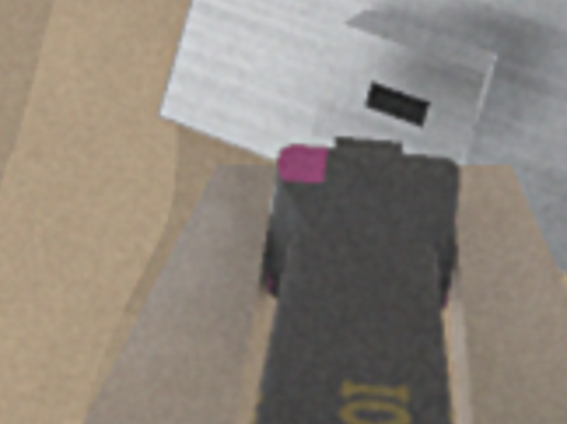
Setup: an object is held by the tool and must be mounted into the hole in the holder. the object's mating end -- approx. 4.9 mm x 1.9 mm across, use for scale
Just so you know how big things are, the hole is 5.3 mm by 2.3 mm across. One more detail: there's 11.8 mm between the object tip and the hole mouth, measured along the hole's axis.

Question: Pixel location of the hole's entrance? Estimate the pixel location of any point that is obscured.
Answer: [397, 104]
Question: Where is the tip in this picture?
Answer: [367, 151]
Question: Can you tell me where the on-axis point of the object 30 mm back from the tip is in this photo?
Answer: [354, 393]
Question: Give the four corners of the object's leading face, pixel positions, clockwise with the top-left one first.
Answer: [335, 135], [402, 141], [400, 167], [332, 161]
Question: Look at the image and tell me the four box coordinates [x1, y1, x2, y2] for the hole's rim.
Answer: [363, 80, 430, 128]
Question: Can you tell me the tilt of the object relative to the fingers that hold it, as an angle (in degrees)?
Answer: 19°
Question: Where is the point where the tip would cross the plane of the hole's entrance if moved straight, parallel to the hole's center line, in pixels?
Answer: [400, 111]
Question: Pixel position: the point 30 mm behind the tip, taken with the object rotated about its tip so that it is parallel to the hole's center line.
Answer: [212, 340]
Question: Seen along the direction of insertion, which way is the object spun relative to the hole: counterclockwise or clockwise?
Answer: It's spun counterclockwise.
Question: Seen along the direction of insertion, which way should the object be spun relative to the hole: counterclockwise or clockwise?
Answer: It should be spun clockwise.
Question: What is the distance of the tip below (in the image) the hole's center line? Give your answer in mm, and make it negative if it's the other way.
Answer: 0.6
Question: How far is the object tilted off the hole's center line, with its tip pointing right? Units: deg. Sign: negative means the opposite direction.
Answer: -12
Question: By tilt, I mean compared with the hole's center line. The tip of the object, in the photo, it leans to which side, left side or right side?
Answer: left
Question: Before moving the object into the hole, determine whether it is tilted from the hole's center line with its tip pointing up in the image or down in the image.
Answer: up
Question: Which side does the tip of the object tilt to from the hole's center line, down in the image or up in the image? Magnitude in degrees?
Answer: up, 4°
